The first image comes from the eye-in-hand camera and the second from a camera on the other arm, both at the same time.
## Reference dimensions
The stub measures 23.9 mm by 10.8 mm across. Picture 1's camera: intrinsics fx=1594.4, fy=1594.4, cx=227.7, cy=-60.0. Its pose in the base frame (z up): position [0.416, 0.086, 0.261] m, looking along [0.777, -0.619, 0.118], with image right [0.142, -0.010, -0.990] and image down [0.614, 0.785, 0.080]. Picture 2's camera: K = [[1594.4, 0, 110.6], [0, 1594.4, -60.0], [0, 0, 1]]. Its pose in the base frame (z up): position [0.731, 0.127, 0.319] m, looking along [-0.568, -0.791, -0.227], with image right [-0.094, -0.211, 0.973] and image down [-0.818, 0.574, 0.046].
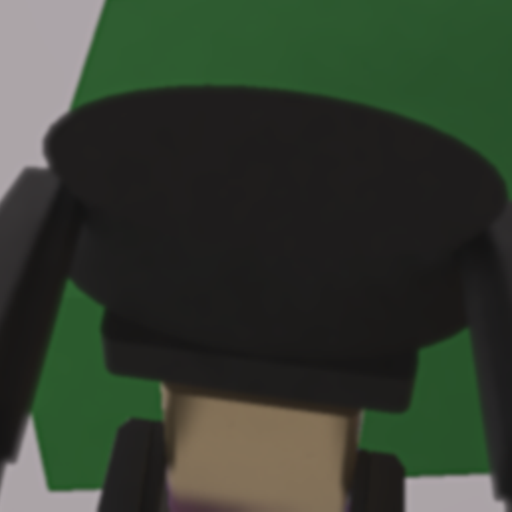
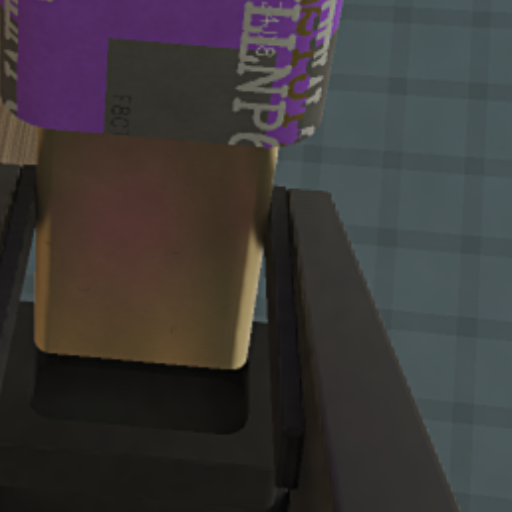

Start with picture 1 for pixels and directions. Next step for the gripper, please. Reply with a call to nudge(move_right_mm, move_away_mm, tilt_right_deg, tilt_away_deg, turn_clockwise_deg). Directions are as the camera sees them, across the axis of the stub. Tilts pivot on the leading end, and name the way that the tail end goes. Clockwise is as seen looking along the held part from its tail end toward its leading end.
nudge(0.2, -0.5, 0, 0, 0)
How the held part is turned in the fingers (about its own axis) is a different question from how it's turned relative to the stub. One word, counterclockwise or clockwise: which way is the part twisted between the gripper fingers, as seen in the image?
clockwise
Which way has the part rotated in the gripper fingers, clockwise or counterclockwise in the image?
Clockwise
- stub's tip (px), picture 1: (266, 362)
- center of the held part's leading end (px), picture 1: (266, 310)
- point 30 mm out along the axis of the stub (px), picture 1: (272, 230)
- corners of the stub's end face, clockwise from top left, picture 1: (174, 308), (371, 334), (363, 420), (158, 391)
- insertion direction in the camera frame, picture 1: [0.00, 0.66, 0.75]
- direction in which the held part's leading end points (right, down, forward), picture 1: [0.00, 0.66, 0.75]
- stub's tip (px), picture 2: (142, 321)
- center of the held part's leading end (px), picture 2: (140, 380)
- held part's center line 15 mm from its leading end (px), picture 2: (134, 452)
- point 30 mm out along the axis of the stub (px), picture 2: (130, 470)
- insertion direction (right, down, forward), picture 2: [0.04, -0.77, -0.63]
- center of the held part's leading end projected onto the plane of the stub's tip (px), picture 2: (145, 318)
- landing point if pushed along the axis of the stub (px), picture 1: (264, 359)
